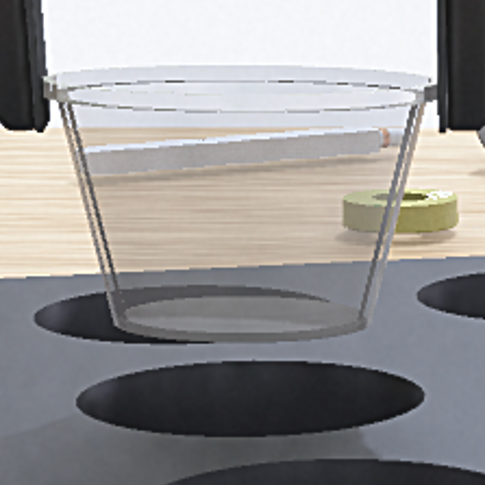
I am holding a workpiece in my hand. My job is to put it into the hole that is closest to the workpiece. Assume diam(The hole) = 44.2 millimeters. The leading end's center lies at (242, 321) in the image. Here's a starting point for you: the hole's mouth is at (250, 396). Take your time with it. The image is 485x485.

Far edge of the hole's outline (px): (249, 360)
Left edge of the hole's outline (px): (76, 400)
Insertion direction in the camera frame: [0.01, 0.96, 0.28]
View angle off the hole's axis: 77°
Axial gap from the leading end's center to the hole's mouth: 9.6 mm
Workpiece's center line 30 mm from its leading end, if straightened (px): (237, 81)
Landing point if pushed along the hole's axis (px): (244, 396)
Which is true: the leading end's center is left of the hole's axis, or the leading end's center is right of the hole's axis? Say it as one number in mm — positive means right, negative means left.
-0.8
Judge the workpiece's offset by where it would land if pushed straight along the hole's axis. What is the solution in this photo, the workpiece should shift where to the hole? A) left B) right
B
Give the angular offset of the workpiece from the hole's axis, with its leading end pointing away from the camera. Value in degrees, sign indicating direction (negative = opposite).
-2
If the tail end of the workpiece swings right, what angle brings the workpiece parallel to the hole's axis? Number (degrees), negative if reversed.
-1
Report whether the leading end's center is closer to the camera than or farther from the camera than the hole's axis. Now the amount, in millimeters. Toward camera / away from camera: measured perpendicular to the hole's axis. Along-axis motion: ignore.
Farther, 0.2 mm
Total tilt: 3°
